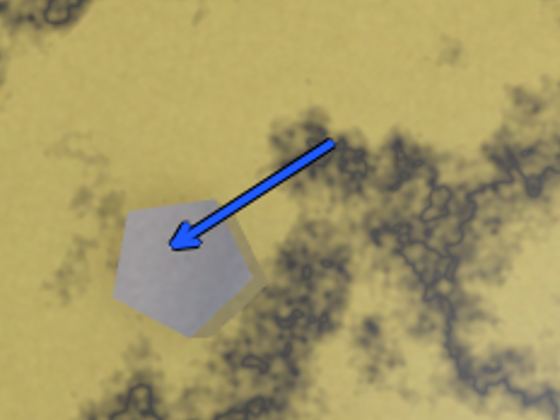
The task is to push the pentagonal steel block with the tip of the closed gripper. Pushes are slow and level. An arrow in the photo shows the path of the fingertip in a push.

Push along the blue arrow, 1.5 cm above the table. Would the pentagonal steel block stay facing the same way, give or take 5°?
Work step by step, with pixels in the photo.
The push goes from (330, 143) to (175, 244).
In the photo, it goes mostly left.
The center of mass is at (192, 268). Projected to the push's height, it's at (196, 269).
The push's line passes above the center of mass.
Pushing left, above the center of mass, turns it counterclockwise.
Answer: No.
